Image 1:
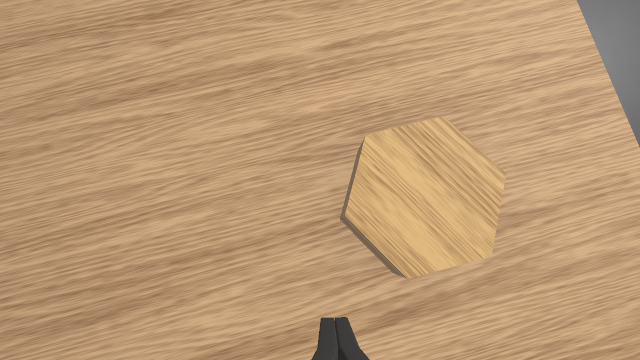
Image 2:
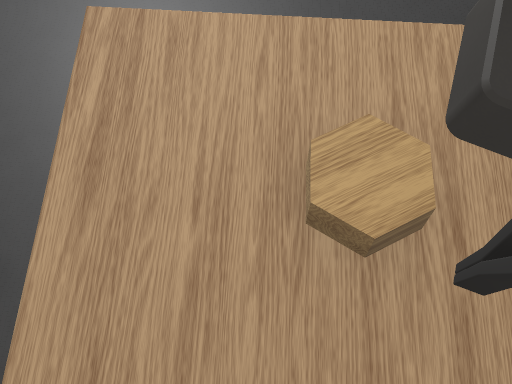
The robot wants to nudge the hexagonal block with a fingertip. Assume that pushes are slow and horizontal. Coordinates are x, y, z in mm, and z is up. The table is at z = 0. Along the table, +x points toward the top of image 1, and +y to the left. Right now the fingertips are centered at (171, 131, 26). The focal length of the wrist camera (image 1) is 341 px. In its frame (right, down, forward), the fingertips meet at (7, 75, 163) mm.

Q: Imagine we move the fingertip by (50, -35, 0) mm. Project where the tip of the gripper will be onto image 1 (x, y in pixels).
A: (401, 232)

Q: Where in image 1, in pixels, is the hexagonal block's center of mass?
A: (417, 197)

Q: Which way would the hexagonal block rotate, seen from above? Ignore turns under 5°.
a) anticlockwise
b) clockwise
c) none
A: c
